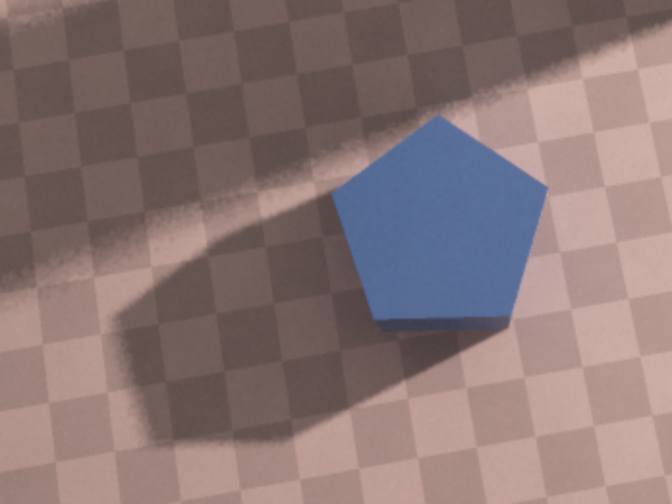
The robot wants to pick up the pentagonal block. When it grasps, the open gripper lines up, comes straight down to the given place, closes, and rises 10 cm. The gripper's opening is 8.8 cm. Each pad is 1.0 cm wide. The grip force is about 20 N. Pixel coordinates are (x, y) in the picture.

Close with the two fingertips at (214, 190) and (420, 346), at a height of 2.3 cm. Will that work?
No.
